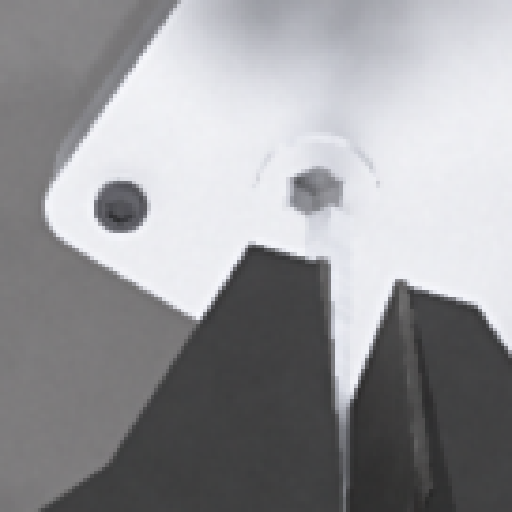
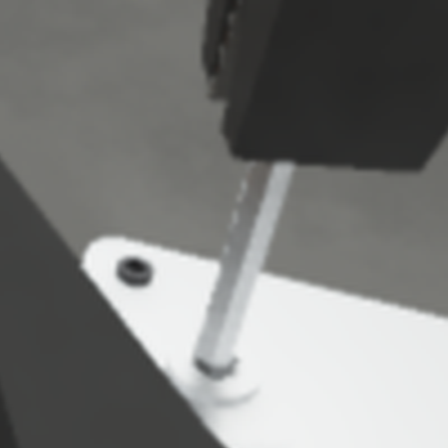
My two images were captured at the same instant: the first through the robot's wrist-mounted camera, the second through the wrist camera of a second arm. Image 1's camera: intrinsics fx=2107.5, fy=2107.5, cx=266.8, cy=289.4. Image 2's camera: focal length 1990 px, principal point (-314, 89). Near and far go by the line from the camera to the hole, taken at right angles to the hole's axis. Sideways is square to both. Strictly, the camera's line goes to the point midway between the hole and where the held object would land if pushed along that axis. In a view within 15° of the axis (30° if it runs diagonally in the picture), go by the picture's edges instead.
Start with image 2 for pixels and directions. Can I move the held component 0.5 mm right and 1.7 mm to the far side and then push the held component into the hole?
No. Swing the held component's tail end 3 deg to the near side, pivoting on its tip. Then make that move, and push it straight in.
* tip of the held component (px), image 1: (329, 227)
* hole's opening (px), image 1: (316, 197)
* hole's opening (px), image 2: (215, 362)
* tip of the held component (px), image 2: (212, 354)
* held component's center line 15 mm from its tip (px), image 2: (248, 240)
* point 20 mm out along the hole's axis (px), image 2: (257, 215)
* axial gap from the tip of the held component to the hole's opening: 2.5 mm
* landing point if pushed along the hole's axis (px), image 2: (207, 371)
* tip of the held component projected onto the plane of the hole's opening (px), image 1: (329, 213)
